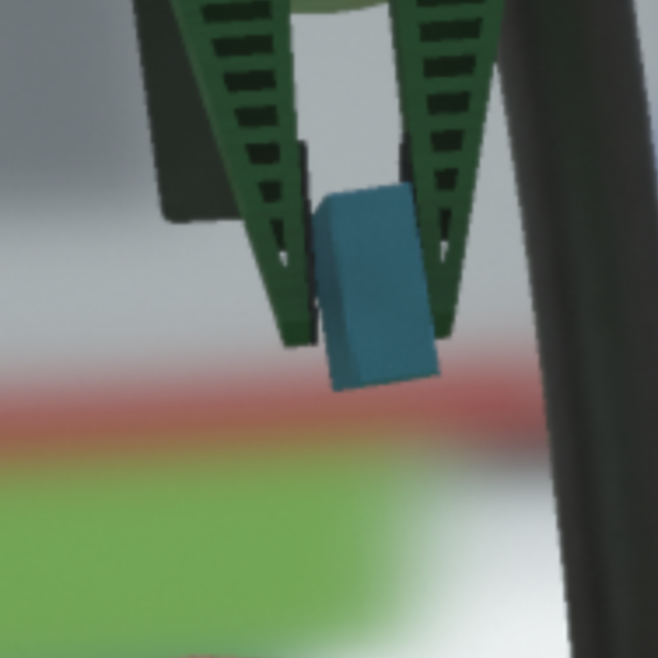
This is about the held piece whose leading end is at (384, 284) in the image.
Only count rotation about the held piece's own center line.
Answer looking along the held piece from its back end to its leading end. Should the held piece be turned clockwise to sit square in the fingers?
No
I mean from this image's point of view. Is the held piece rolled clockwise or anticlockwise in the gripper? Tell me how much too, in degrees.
Anticlockwise, 6°
